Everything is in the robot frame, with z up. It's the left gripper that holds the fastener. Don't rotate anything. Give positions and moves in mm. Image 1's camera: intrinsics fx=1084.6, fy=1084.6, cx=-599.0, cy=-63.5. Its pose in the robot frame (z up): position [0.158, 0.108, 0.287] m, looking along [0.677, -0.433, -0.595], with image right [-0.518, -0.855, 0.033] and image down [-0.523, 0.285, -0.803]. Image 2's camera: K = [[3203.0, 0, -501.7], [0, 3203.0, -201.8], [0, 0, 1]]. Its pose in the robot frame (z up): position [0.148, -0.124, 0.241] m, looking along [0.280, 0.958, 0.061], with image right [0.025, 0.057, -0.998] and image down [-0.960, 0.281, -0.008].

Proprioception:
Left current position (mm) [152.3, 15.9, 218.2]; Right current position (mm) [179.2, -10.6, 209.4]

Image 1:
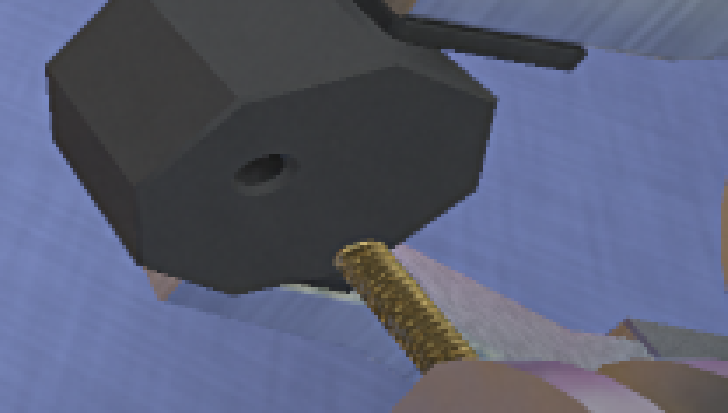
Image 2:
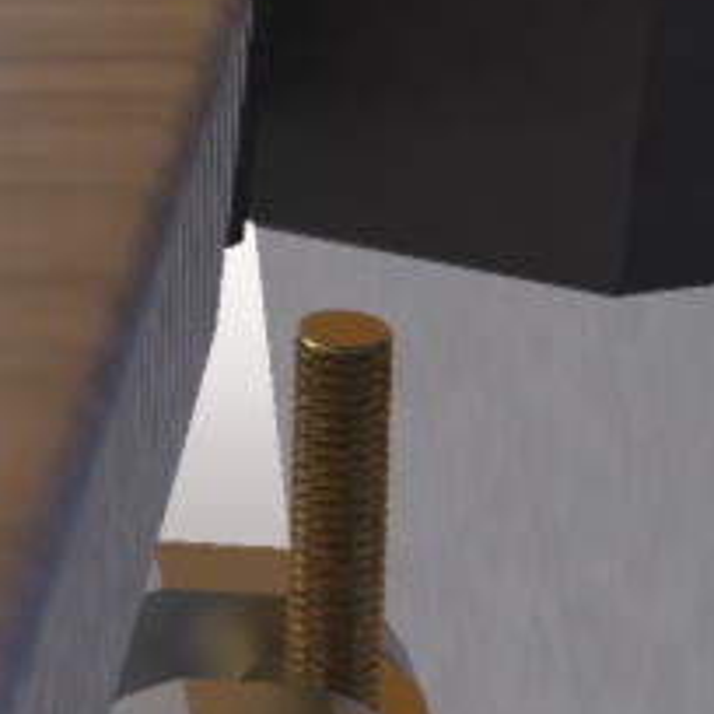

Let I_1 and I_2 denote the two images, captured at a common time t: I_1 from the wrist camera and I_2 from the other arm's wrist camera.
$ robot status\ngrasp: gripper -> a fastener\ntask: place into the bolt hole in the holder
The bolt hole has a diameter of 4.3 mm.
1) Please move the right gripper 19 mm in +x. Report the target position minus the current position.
[19.0, 0.0, 0.0]
